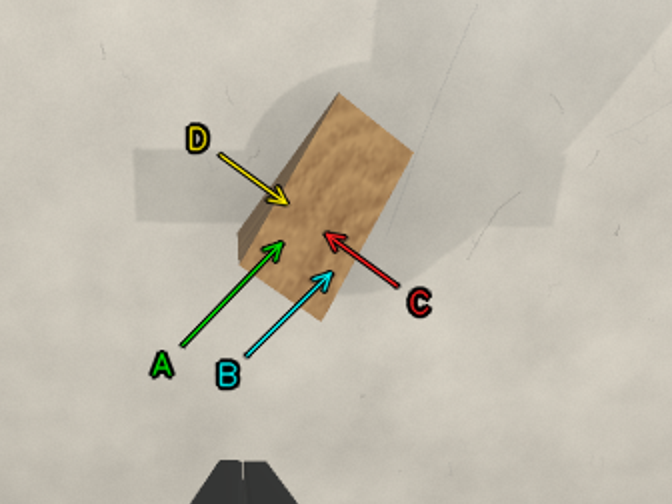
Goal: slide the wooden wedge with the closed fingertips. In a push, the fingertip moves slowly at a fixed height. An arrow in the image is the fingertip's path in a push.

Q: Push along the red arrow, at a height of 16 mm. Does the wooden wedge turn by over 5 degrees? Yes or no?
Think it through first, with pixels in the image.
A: The push goes from [396, 285] to [327, 234].
In the image, it goes mostly left.
The center of mass is at [312, 221].
The push's line passes through the center of mass.
Pushing left, through the center of mass, slides it with almost no turn.
Answer: No
